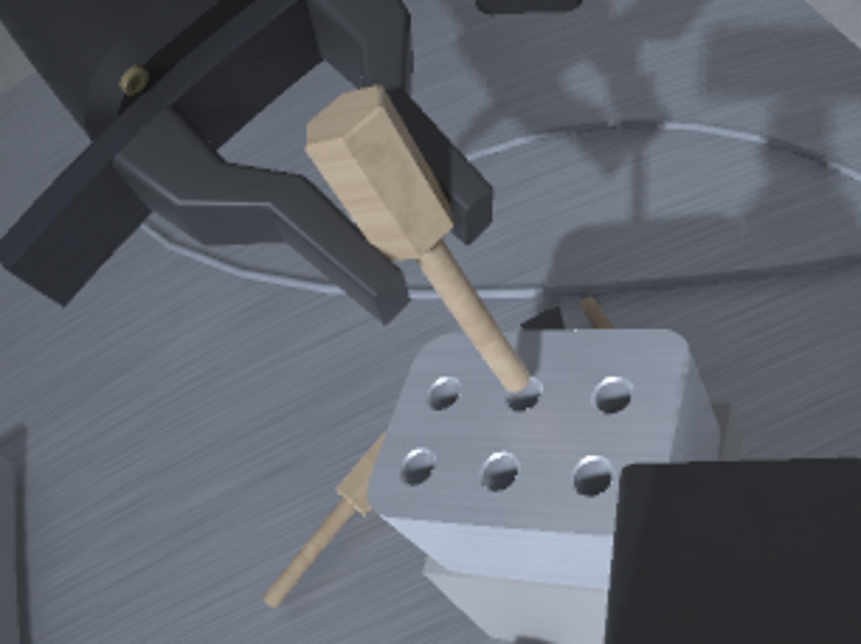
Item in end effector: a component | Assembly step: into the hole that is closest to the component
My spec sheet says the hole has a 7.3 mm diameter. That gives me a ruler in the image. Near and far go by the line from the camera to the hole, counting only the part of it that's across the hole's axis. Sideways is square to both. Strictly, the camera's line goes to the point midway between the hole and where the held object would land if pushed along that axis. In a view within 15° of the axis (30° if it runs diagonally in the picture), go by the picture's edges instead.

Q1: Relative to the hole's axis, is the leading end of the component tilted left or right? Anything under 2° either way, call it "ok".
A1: ok
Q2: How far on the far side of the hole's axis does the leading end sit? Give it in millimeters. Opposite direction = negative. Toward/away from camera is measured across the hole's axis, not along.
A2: 0
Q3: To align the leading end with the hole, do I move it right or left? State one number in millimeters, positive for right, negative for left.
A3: -1
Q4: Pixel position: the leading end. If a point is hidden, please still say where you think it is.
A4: (516, 380)
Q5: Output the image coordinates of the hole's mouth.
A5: (522, 394)
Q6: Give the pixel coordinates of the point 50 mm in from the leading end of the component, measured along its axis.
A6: (391, 192)
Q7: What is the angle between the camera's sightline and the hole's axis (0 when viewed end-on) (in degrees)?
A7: 42°
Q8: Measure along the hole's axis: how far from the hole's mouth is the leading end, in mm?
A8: 4 mm
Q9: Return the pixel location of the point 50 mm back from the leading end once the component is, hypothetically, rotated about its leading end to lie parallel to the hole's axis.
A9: (390, 193)
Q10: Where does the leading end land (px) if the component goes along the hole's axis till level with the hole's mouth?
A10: (524, 391)
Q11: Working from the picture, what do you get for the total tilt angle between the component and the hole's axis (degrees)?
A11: 0°
